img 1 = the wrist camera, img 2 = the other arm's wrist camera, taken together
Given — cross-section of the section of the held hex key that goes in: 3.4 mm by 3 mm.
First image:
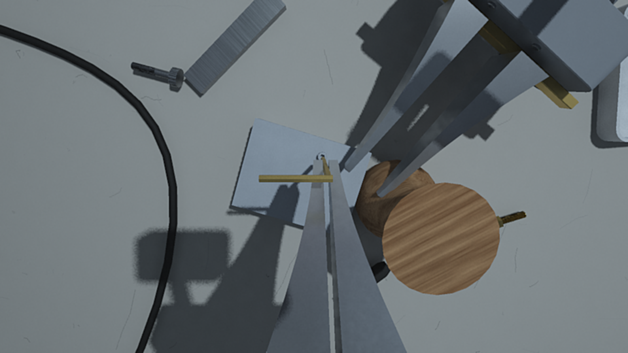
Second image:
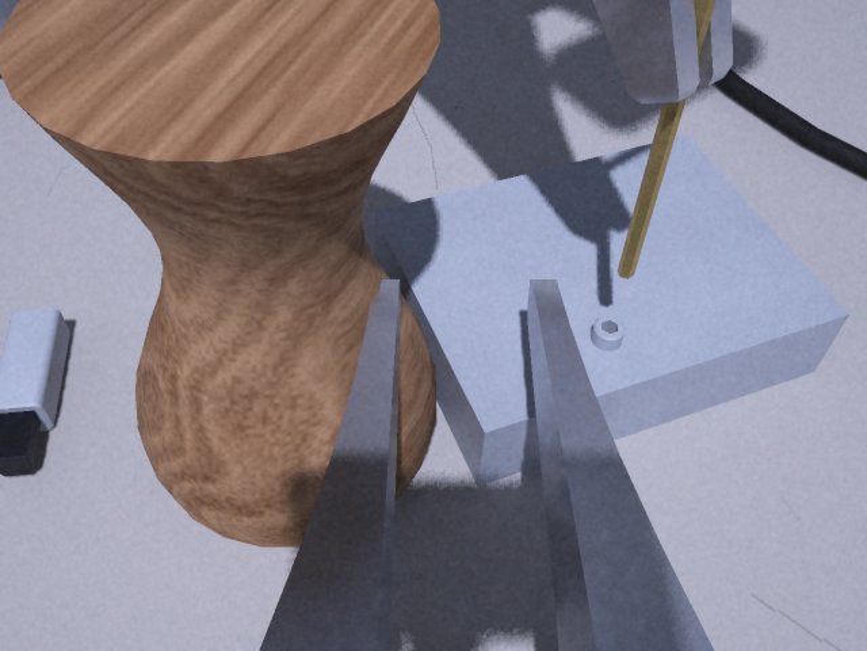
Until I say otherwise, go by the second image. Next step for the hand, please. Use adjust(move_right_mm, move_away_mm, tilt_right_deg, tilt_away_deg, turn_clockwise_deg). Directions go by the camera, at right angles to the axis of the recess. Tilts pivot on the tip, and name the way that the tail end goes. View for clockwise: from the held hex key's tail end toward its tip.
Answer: adjust(-0.1, 0.0, 0, 0, 17)
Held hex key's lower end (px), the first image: (323, 159)
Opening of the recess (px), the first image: (322, 156)
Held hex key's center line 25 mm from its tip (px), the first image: (324, 163)
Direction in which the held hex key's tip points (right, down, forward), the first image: [0.00, -0.15, 0.99]
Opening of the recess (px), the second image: (609, 326)
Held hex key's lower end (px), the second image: (625, 273)
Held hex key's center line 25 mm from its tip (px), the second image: (652, 177)
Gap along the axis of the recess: 16.9 mm
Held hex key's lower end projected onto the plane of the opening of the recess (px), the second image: (610, 327)
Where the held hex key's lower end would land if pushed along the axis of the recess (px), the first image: (322, 156)
